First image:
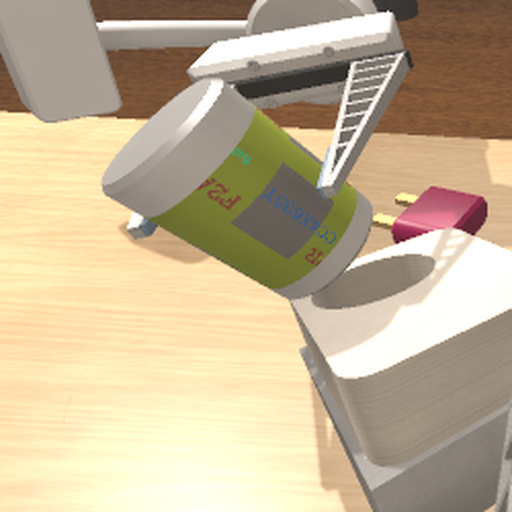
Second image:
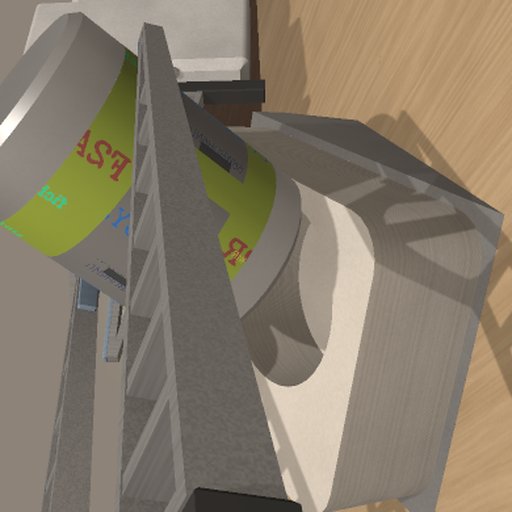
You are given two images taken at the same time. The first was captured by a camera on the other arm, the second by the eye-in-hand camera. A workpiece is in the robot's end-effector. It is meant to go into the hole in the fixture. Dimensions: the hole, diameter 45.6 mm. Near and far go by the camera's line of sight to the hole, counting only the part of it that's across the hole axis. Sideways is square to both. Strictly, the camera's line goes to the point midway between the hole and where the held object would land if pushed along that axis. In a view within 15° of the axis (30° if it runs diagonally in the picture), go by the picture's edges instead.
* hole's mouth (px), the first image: (375, 278)
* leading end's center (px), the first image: (329, 247)
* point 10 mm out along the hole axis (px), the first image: (367, 254)
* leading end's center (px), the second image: (235, 260)
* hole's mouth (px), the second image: (275, 290)
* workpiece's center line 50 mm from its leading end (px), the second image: (58, 132)
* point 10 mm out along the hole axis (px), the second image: (240, 293)
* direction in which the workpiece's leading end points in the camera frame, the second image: [0.76, 0.56, 0.32]
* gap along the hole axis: 15.8 mm
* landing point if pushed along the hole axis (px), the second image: (294, 257)
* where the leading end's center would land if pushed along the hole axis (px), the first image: (342, 286)
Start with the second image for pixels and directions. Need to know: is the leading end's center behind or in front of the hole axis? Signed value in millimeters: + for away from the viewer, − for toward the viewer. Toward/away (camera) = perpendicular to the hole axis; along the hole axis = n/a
-9.1
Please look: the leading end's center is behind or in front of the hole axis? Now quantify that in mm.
in front, 9.1 mm
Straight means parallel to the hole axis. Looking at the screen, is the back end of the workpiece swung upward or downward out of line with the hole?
upward
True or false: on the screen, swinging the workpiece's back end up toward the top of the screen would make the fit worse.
True
